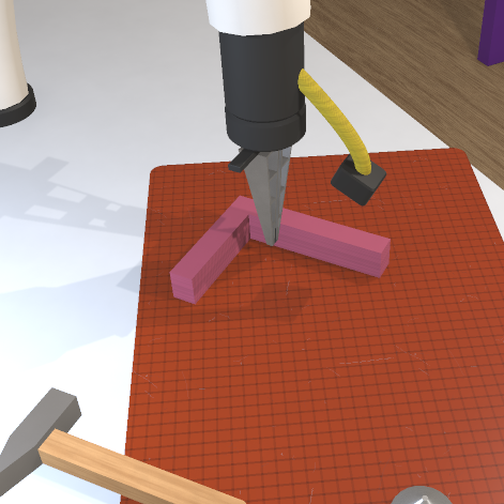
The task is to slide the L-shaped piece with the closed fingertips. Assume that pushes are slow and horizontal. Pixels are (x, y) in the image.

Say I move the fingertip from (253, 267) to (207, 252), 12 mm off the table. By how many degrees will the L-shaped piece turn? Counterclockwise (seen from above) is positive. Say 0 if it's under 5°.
-8
